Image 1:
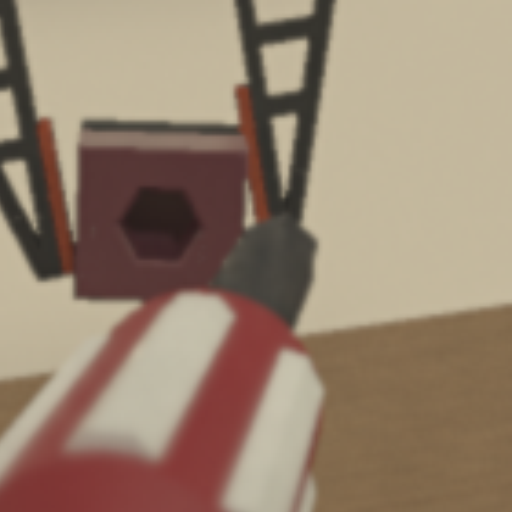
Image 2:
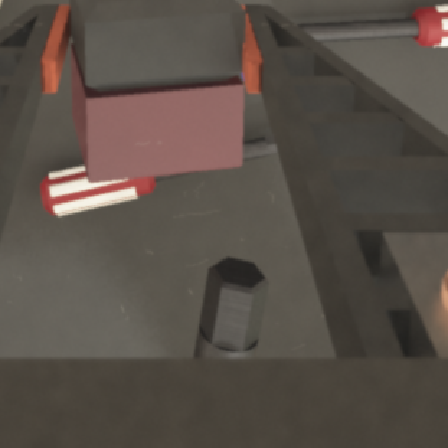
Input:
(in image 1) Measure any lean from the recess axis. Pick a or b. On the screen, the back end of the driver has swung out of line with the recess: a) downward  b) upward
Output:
b

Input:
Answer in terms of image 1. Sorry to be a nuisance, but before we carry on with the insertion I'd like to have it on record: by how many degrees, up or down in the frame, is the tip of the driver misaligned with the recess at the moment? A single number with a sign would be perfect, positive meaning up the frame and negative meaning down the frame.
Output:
-2°

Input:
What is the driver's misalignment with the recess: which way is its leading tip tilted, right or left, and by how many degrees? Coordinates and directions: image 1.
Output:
Right, 9 degrees

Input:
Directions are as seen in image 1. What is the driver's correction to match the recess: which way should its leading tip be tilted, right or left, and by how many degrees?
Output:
Left, 9 degrees

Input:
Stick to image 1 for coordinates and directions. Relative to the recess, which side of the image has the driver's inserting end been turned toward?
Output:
Right

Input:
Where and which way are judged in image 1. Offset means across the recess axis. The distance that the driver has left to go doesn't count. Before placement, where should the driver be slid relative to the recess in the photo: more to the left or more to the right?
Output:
It should be slid more to the left.

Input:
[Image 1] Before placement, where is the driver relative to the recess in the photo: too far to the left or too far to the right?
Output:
It's too far to the right.

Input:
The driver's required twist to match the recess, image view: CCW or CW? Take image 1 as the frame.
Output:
CW

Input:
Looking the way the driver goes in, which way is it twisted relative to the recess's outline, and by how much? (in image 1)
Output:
Counterclockwise, 21°

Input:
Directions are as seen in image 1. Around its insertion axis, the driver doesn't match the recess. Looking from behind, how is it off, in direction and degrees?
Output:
Counter-clockwise by 21°

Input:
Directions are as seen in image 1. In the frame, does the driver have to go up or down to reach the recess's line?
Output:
It has to go down in the frame.

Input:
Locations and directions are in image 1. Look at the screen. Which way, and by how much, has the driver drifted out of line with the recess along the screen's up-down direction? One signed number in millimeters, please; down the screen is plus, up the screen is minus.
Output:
-1.6 mm

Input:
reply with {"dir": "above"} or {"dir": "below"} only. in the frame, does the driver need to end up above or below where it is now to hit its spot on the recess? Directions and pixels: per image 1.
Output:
{"dir": "below"}
